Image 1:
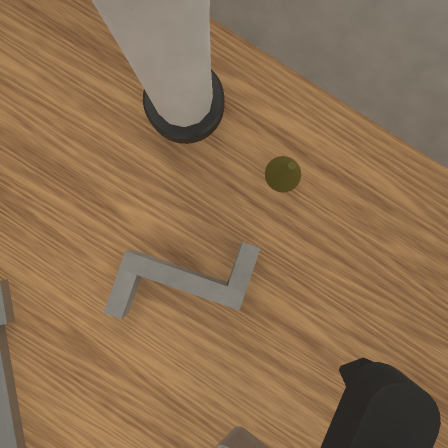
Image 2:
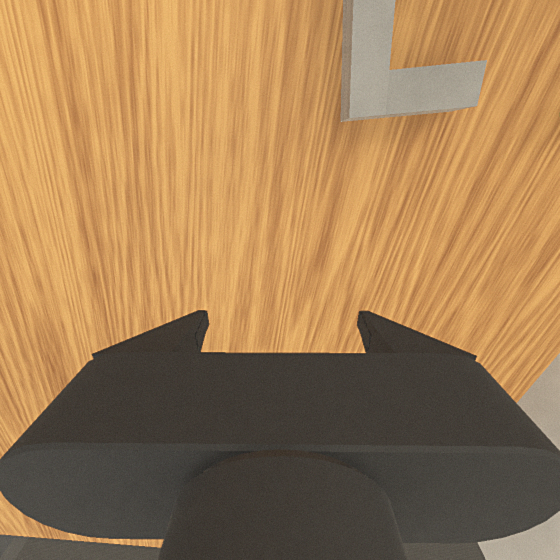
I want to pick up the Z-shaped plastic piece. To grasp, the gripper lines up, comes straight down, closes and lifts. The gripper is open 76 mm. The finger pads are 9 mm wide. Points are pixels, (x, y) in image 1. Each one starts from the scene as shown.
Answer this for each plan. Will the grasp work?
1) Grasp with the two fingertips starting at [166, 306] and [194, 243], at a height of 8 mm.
Yes
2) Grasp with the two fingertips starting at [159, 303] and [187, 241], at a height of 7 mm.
Yes
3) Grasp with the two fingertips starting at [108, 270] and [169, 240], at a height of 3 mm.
No
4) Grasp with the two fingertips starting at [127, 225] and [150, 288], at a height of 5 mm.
Yes
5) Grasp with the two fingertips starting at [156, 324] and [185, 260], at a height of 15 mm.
Yes
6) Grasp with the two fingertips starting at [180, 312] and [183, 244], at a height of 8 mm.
Yes
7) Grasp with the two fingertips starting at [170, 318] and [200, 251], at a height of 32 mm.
No
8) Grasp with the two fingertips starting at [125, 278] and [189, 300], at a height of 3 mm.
No
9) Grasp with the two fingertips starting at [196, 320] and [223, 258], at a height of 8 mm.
Yes
